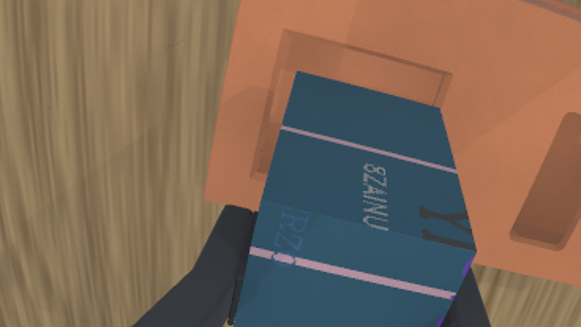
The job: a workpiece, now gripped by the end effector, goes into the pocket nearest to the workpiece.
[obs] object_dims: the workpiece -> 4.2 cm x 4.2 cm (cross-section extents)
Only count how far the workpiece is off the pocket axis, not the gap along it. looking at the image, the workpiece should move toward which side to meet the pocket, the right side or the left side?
the left side
